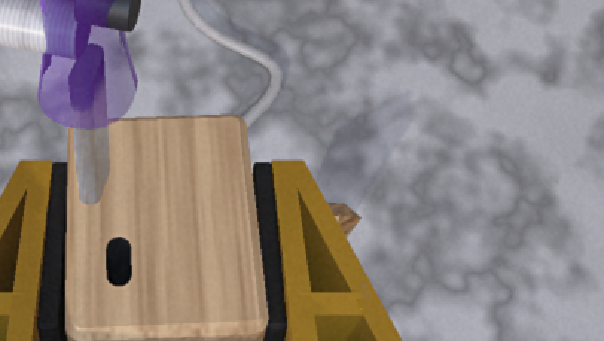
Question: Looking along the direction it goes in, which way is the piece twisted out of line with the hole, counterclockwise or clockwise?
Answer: It's twisted 17° clockwise out of line.
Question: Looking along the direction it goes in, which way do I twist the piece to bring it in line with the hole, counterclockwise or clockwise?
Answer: Twist it 17° counterclockwise.
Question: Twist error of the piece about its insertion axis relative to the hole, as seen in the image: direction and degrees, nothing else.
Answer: clockwise 17°
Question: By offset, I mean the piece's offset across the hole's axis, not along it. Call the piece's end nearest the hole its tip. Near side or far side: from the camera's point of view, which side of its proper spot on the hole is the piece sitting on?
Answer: Near side
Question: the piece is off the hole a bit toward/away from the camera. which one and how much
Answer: toward, 2 mm
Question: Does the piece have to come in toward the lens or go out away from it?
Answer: out
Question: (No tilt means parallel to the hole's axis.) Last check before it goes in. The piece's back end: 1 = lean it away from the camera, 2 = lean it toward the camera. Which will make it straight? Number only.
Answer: 2
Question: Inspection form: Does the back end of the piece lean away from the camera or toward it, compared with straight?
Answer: The back end leans 8° away from the camera.
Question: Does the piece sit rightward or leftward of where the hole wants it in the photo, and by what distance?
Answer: Leftward, 2 mm
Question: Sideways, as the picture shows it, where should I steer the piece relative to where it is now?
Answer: Further right
